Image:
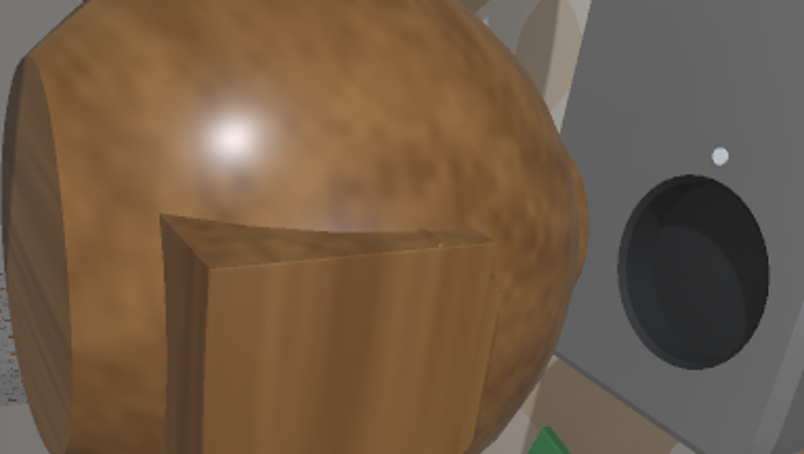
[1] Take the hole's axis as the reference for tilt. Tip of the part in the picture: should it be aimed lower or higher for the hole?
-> lower

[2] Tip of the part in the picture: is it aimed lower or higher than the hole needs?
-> higher

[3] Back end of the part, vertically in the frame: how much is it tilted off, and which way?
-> 3°, down

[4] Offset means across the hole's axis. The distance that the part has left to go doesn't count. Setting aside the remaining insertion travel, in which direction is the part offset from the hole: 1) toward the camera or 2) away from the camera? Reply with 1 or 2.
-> 2

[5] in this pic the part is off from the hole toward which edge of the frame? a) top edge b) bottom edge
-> a

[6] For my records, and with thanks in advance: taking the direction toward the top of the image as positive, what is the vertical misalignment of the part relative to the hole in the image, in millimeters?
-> +6.4 mm

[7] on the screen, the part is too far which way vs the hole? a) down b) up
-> b
